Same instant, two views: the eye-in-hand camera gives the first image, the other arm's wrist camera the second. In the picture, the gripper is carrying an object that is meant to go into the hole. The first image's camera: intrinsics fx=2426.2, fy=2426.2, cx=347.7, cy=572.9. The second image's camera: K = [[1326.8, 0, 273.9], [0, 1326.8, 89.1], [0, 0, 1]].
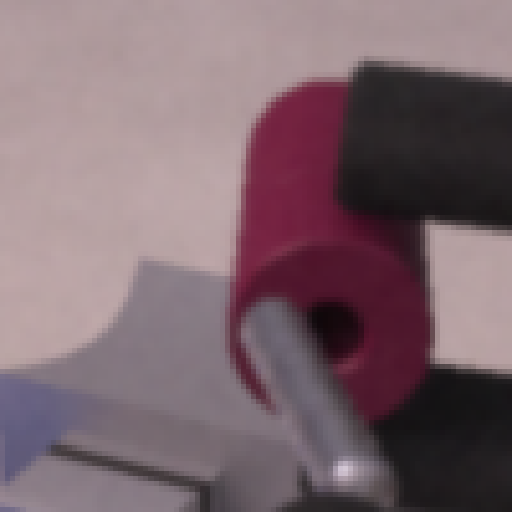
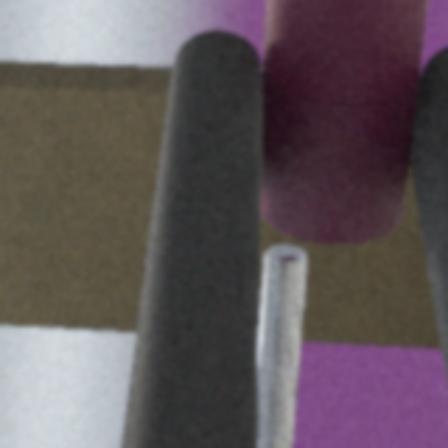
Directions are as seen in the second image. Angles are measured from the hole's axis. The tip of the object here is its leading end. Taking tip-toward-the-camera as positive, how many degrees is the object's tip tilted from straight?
-13 degrees
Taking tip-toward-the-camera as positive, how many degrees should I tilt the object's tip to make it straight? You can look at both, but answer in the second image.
13 degrees
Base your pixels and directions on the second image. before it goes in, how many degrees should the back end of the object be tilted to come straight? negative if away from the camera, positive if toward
-13°
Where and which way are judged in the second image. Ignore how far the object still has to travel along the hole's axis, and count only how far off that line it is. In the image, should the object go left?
No
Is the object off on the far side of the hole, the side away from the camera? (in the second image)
Yes
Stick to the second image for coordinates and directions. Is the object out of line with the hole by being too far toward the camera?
No
